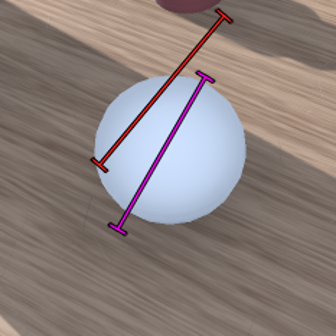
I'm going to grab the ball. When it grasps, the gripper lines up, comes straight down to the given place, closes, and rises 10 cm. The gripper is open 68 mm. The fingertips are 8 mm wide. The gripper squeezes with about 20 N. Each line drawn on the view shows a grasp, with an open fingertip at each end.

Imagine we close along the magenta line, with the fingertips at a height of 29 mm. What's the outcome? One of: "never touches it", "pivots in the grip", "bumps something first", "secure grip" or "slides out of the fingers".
secure grip
